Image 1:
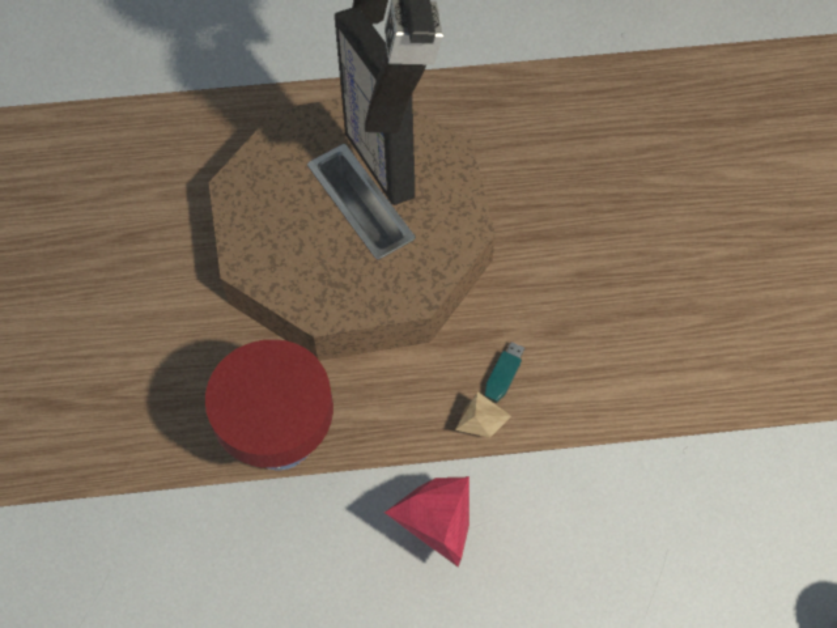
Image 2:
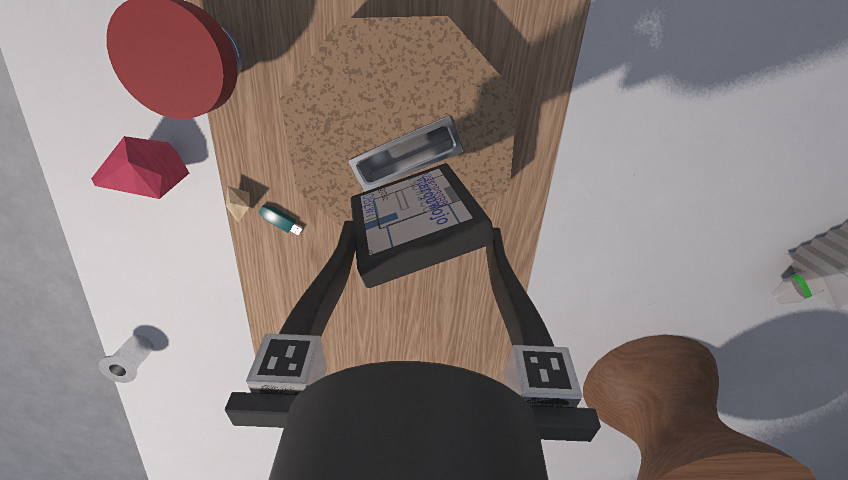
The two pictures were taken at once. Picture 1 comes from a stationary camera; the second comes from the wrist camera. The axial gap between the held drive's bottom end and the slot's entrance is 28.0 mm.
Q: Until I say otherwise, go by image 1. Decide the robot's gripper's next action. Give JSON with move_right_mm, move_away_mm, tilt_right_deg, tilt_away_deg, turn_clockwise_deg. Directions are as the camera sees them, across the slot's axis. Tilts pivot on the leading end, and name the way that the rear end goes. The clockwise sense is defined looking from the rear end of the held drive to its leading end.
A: {"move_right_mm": -10.4, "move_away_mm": -0.5, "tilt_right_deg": 0, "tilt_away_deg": -12, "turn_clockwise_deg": -7}

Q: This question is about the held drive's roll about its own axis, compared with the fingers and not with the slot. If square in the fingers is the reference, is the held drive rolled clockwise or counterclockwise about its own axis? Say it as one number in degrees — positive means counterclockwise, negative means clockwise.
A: 19

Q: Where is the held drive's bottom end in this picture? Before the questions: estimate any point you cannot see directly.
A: (379, 165)

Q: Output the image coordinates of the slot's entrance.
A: (360, 199)

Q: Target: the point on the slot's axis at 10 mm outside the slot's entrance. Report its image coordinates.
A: (359, 188)

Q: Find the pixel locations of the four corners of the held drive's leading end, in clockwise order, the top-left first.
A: (345, 133), (366, 126), (415, 198), (393, 205)

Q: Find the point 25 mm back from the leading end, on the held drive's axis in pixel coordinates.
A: (376, 125)

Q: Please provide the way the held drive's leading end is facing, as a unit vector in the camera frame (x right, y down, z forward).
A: [0.02, 0.64, 0.77]

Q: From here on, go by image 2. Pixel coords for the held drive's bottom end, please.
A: (402, 189)

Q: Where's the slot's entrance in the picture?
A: (405, 156)

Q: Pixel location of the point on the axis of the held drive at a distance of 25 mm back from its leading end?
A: (409, 207)

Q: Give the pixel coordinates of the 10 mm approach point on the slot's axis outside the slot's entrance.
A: (404, 161)

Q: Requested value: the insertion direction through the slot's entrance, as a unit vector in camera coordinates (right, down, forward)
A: [0.02, -0.48, 0.88]

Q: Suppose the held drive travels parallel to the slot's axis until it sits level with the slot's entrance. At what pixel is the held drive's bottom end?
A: (405, 172)

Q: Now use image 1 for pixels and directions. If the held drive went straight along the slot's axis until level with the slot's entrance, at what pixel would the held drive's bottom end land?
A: (381, 197)

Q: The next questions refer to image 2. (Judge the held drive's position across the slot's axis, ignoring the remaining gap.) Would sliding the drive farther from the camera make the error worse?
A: Yes
